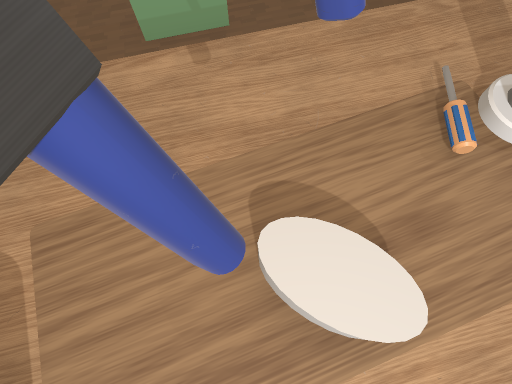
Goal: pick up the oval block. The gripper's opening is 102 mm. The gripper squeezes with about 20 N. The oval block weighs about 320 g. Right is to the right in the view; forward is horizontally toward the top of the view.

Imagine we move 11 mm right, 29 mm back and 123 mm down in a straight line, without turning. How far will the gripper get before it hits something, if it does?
All the way
